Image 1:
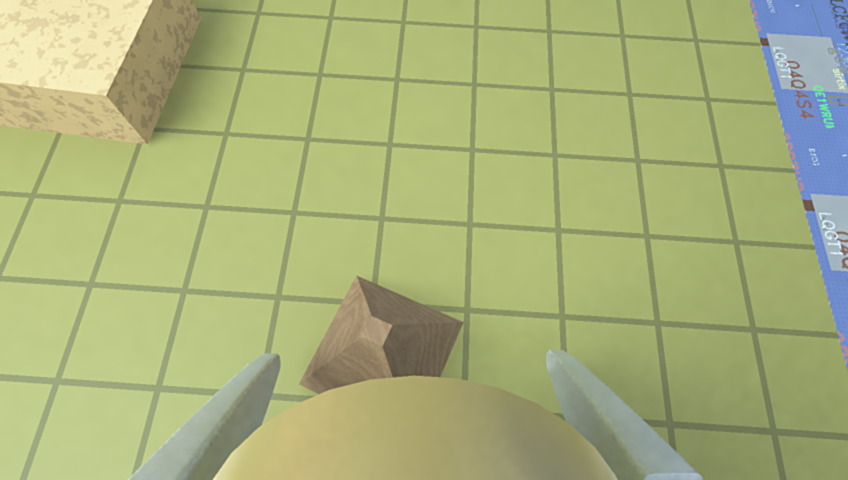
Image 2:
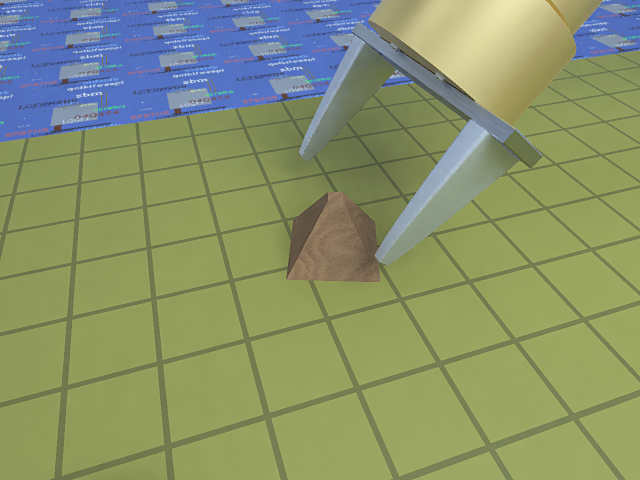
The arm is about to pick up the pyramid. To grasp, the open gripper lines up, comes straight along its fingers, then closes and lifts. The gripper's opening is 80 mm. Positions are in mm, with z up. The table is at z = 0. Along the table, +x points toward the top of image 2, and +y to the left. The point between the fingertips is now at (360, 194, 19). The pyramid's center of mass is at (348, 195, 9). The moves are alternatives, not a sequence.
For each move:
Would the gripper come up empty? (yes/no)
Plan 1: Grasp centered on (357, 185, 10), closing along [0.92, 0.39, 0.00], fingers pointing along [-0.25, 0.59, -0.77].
yes
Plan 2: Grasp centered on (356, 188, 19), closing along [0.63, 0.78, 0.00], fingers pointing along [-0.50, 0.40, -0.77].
yes
